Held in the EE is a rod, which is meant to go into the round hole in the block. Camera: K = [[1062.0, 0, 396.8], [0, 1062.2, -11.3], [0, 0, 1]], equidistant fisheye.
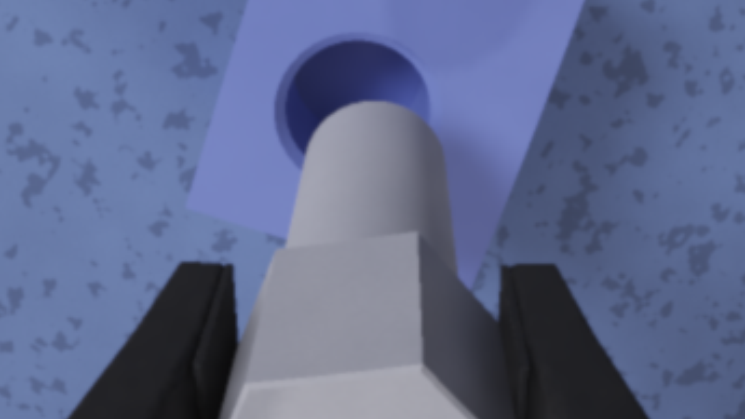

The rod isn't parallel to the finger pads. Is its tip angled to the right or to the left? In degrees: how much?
0 degrees
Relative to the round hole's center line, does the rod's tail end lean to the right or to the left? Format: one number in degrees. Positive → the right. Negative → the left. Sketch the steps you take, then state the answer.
Tip at (375, 163)
50 mm back along its center line: (368, 303)
If it were straight, that would be at (381, 298)
The difference has a component of 13.7 px to the left
At about 7.58 px/mm, that's 13.7 / 7.58 = 1.8 mm
Its tail end leans asin(1.8 / 50) = 2° that way, so its tip points to the right
Answer: -2
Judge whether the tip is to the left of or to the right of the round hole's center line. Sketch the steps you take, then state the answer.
Tip at (375, 163), round hole at (358, 113)
Gap along the axis ≈ 14.4 mm
Pushed straight in, it lands at (374, 135)
Its miss has a component of 15.7 px to the right
Scale that way ≈ 5.32 px/mm
Offset = 15.7 / 5.32 = 3.0 mm
Answer: Right
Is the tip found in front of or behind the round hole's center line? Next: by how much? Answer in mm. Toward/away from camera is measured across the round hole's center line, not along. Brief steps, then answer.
Tip at (375, 163), round hole at (358, 113)
Gap along the axis ≈ 14.4 mm
Pushed straight in, it lands at (374, 135)
Its miss has a component of 22.0 px away from the viewer
Scale that way ≈ 5.02 px/mm
Offset = 22.0 / 5.02 = 4.4 mm
Answer: Behind, 4.4 mm
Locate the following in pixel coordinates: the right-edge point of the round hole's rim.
(431, 112)
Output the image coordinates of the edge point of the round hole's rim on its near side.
(356, 42)
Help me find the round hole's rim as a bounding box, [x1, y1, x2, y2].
[284, 43, 431, 181]
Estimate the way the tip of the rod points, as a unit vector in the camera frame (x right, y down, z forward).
[0.00, -0.22, 0.98]
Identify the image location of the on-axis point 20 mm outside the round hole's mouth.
(358, 151)
